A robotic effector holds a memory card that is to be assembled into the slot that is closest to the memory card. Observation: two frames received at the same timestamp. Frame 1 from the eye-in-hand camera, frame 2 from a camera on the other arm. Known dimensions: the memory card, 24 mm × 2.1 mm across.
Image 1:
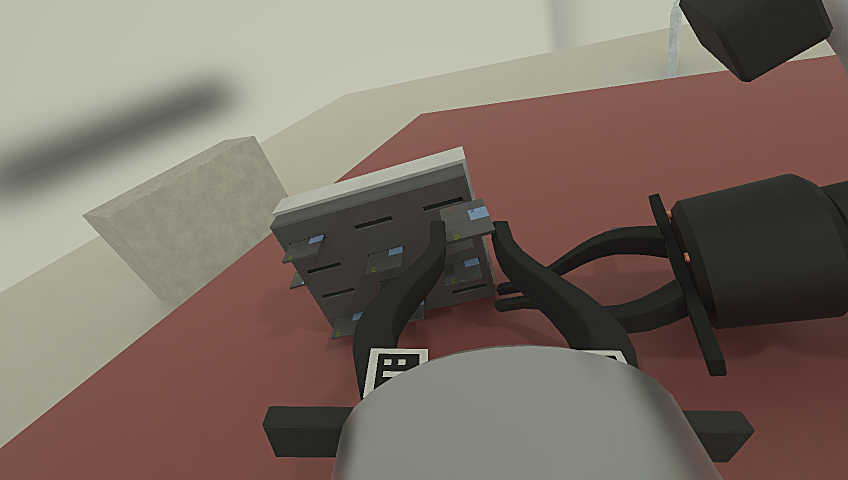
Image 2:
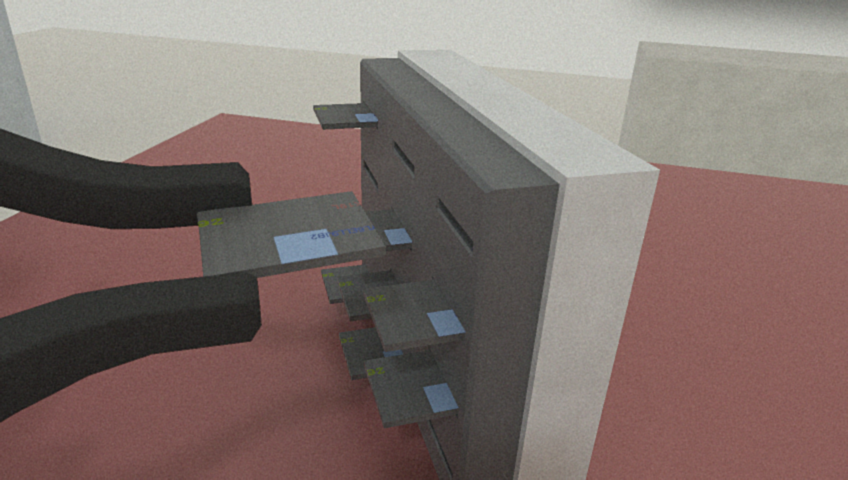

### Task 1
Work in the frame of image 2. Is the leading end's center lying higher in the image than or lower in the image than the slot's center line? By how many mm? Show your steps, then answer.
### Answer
Leading end at (368, 220), slot at (453, 223)
Gap along the axis ≈ 22.9 mm
Pushed straight in, it lands at (473, 210)
Its miss has a component of 11.1 px up in the image
Scale that way ≈ 4.46 px/mm
Offset = 11.1 / 4.46 = 2.5 mm
Answer: Higher, 2.5 mm
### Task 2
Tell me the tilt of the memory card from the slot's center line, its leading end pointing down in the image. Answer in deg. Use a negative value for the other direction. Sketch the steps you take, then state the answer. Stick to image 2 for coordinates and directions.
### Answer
Leading end at (368, 220)
30 mm back along its center line: (212, 244)
If it were straight, that would be at (211, 235)
The difference has a component of 8.9 px down in the image
At about 5.36 px/mm, that's 8.9 / 5.36 = 1.7 mm
Its back end leans asin(1.7 / 30) = 3° that way, so its leading end points up in the image
Answer: -3
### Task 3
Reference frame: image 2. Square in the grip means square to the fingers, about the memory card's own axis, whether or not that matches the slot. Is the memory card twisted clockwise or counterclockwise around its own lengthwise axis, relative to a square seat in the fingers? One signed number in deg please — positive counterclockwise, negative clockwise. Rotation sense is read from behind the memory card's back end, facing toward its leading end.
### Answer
14
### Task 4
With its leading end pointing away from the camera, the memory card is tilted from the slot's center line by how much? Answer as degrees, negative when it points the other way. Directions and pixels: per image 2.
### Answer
3
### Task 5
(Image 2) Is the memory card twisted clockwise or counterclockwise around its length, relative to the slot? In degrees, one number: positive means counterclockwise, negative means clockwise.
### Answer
-3
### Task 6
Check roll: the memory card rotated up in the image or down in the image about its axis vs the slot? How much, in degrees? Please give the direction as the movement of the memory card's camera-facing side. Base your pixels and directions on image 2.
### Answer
Down, 3 degrees
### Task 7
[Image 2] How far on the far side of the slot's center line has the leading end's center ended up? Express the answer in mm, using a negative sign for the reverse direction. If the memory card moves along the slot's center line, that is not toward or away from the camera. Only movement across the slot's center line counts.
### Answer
-14.3
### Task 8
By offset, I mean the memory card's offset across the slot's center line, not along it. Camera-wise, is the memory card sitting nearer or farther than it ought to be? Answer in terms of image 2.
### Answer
nearer
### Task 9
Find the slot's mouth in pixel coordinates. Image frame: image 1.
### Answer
(442, 204)
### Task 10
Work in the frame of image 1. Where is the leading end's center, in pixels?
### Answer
(460, 205)
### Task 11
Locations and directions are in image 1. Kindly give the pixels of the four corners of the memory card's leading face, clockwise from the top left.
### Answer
(439, 209), (481, 198), (482, 201), (439, 212)
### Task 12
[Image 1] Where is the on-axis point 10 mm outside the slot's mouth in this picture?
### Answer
(443, 212)
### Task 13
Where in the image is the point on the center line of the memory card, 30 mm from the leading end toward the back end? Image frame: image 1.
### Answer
(470, 235)
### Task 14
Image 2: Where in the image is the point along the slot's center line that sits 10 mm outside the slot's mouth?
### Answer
(412, 228)
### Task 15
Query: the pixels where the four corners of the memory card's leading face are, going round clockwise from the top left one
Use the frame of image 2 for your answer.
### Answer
(352, 190), (385, 246), (385, 255), (353, 199)
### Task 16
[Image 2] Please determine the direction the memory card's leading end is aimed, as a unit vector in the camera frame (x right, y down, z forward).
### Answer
[0.94, -0.16, 0.32]
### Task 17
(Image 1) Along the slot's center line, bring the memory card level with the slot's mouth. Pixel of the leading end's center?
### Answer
(457, 187)
